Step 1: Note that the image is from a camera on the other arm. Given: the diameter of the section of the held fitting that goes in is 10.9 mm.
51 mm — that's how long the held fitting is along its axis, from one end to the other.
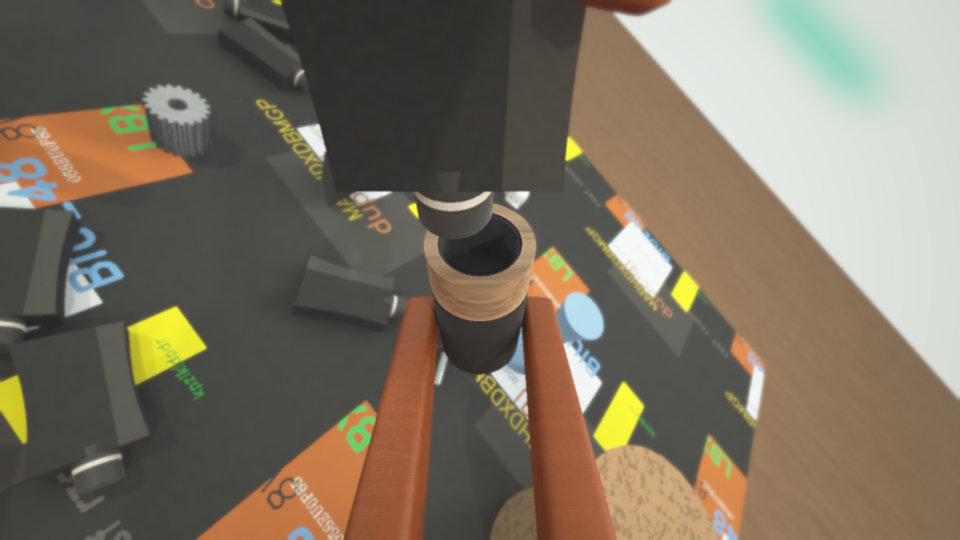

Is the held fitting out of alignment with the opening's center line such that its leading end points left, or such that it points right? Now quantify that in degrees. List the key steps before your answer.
Leading end at [455, 211]
20 mm back along its center line: [445, 74]
If it were straight, that would be at [445, 74]
The difference has a component of 0.0 px left
At about 9.75 px/mm, that's 0.0 / 9.75 = 0.0 mm
Its rear end leans asin(0.0 / 20) = 0° that way
So: 0°

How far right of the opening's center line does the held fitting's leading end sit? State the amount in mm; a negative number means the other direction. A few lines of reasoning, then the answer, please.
Leading end at [455, 211], opening at [480, 241]
Gap along the axis ≈ 6.4 mm
Pushed straight in, it lands at [457, 240]
Its miss has a component of 22.5 px left
Scale that way ≈ 6.29 px/mm
Offset = 22.5 / 6.29 = 3.6 mm
So: -3.6

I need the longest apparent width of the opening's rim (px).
78 px

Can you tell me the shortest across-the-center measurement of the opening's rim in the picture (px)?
60 px

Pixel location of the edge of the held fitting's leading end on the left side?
[419, 213]

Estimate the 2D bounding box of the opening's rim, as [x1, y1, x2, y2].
[441, 213, 518, 273]

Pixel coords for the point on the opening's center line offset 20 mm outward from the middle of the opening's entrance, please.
[480, 130]

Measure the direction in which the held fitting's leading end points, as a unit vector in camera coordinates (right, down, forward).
[0.00, 0.58, 0.81]

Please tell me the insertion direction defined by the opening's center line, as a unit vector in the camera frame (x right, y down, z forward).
[0.00, 0.58, 0.81]

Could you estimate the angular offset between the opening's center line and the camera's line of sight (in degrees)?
40°
